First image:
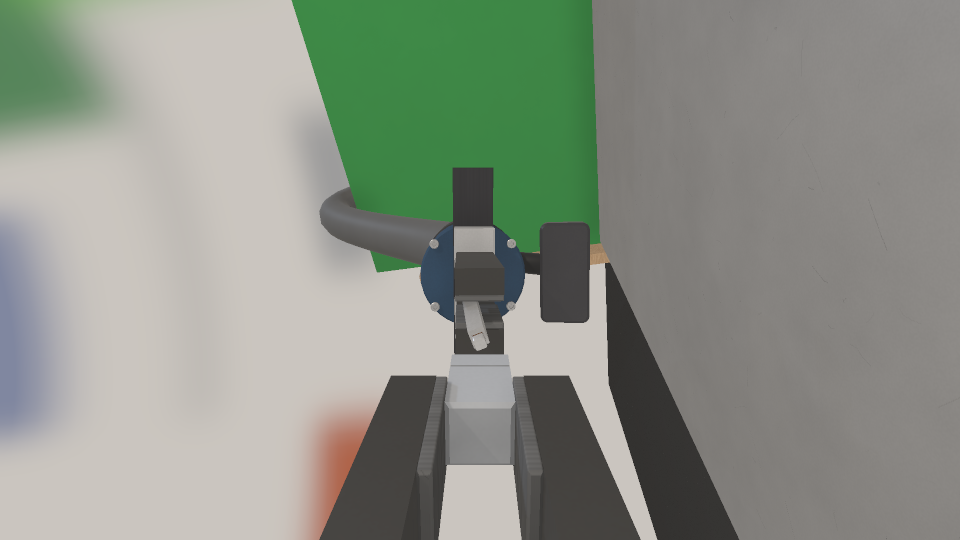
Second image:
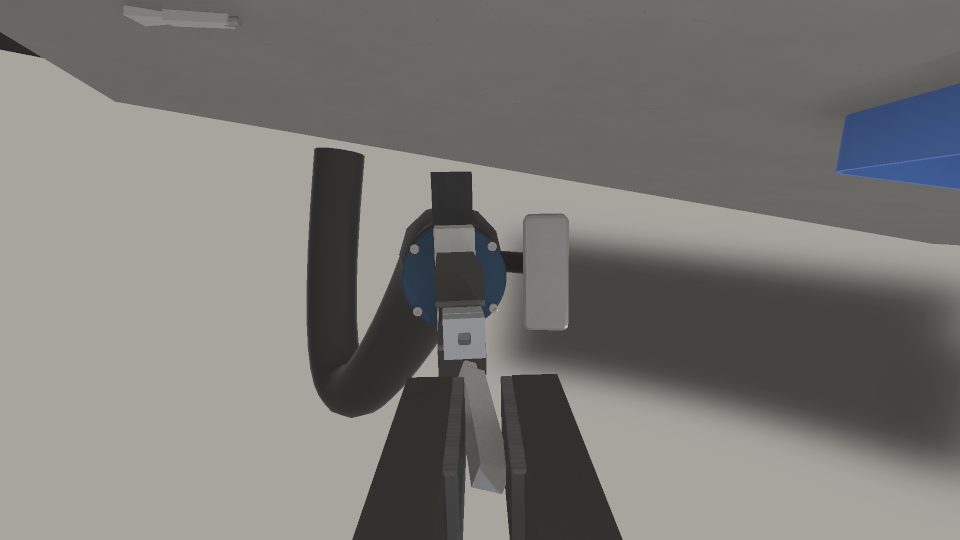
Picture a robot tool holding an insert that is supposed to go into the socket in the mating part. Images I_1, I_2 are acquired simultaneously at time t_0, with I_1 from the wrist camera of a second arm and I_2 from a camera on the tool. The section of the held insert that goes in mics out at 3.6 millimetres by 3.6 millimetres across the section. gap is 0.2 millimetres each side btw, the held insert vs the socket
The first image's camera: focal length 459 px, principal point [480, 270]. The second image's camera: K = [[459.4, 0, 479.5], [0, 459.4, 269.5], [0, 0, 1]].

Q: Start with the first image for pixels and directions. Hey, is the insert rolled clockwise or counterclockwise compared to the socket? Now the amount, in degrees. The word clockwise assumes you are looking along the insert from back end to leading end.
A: 21° clockwise

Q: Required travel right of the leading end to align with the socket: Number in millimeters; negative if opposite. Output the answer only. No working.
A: 0

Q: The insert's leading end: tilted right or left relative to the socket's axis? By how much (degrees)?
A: 5° right

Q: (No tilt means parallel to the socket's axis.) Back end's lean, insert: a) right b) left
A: b

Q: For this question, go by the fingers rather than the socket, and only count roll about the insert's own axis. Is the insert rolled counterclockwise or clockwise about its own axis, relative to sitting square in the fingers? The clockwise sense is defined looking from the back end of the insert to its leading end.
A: clockwise

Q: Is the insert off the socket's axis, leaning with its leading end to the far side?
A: yes

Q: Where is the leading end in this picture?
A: [480, 344]

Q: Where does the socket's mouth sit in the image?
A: [480, 380]

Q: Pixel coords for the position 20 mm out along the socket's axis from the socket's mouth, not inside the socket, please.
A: [480, 349]

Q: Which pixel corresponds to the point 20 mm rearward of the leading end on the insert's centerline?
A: [474, 320]

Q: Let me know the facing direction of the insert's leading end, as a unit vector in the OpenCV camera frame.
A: [0.09, 0.24, -0.97]

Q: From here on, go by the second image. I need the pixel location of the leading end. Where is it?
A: [468, 367]

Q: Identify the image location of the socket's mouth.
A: [464, 339]

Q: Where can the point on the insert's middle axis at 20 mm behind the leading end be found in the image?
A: [476, 407]

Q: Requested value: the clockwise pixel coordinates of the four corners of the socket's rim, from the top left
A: [457, 333], [470, 332], [471, 344], [458, 345]

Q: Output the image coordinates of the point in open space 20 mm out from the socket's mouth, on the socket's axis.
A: [467, 361]

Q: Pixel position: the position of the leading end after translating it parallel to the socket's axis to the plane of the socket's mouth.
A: [464, 338]

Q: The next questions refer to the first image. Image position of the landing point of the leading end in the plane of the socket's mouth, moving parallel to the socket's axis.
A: [480, 380]

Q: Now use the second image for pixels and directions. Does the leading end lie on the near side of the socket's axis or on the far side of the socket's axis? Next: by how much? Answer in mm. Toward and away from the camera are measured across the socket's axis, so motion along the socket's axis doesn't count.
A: 0 mm
